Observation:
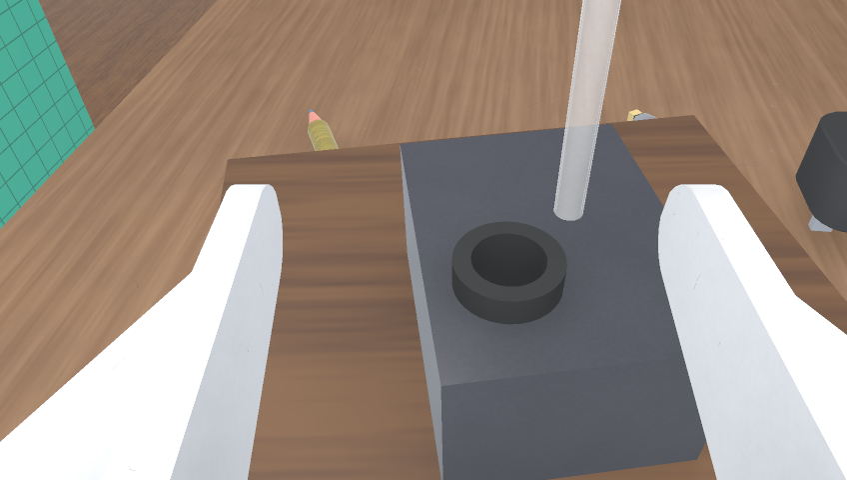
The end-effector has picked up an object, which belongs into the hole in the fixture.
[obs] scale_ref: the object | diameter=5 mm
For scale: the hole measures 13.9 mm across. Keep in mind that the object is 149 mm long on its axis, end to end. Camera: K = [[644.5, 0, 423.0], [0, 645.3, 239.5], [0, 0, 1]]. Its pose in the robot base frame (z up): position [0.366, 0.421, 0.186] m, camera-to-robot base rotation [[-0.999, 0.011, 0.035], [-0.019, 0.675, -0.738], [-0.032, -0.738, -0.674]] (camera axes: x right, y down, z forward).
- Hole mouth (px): (509, 258)
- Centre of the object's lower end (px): (568, 211)
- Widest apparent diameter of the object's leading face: 29 px
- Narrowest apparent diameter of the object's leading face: 18 px
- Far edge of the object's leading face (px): (569, 202)
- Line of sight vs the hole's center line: 46°
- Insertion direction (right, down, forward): [0.03, 0.74, 0.67]
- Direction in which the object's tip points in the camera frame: [0.03, 0.74, 0.68]
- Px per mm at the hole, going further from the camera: 3.8
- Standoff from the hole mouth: 10.1 mm
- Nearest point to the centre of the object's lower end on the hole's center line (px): (512, 216)
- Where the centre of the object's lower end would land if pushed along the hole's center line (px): (561, 253)

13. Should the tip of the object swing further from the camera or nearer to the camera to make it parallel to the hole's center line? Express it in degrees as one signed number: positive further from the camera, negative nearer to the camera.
0

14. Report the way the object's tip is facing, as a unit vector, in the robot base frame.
[0.00, 0.00, -1.00]

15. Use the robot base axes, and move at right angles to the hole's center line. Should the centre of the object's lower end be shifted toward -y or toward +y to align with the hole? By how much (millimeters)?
1.3 mm +y

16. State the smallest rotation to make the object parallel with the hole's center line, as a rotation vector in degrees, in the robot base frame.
[0, 0, 0]

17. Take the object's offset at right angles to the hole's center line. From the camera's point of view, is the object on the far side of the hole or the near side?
The far side
